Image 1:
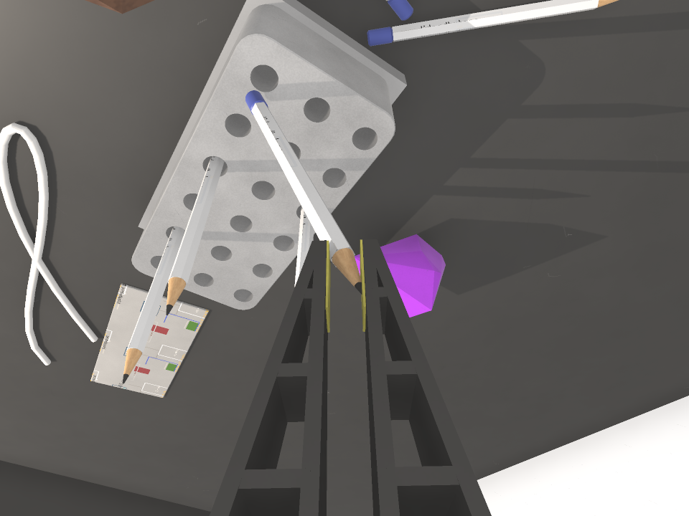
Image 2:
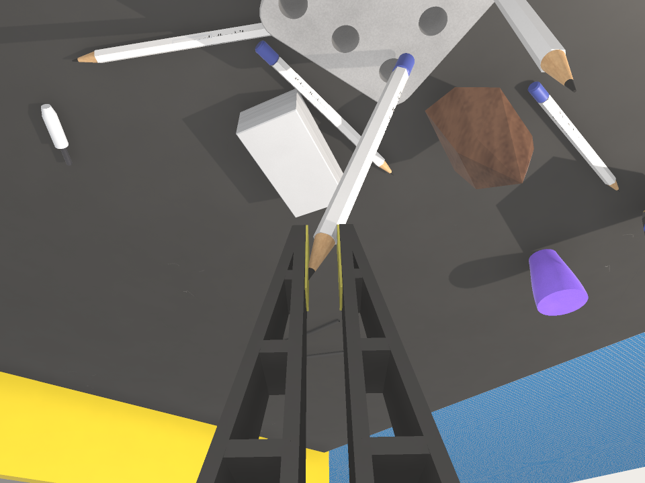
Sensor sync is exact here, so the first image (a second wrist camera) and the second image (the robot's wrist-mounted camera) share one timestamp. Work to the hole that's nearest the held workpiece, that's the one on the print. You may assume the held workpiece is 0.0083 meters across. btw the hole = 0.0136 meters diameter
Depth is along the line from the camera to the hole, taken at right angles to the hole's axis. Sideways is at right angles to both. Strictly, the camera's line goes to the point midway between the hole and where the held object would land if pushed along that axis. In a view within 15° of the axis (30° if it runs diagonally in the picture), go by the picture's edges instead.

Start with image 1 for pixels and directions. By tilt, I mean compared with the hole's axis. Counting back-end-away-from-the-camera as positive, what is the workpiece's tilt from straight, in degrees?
-9 degrees
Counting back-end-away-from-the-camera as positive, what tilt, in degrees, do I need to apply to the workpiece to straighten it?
9 degrees
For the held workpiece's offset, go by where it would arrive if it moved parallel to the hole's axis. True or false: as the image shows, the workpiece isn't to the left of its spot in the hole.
False
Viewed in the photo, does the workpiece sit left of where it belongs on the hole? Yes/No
Yes
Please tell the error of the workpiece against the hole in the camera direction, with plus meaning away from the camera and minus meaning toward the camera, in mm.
+9 mm
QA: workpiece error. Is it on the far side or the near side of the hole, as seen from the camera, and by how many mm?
Far side, 9 mm
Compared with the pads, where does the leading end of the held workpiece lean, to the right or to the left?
Left
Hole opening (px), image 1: [264, 78]
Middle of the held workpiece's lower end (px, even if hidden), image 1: [253, 97]
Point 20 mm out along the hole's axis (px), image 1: [259, 97]
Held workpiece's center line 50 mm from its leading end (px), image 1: [280, 145]
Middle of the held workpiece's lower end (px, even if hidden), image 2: [406, 60]
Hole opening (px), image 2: [392, 71]
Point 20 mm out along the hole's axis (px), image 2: [396, 91]
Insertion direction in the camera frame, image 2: [-0.01, -0.75, 0.66]
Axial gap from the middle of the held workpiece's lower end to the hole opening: 4 mm
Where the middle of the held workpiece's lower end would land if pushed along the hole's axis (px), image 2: [405, 56]
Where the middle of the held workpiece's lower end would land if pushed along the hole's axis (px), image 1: [254, 94]
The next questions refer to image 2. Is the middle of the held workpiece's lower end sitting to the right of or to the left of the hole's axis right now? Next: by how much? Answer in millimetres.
Right, 8 mm
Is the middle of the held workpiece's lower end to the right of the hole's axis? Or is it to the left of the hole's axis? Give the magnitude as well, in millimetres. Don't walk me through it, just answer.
Right, 8 mm
